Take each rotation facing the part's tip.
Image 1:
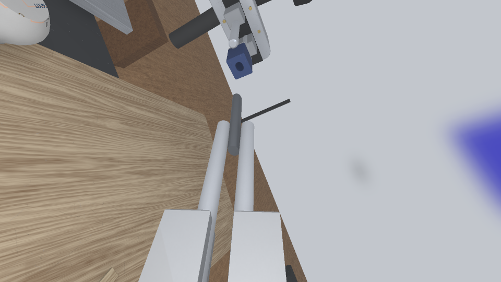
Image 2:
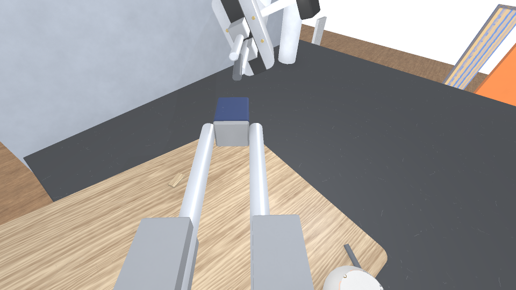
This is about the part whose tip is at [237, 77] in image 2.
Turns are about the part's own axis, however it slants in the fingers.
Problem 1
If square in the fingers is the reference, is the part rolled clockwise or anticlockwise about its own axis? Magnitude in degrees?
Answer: 24° clockwise
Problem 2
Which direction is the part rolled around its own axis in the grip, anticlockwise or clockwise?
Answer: Clockwise
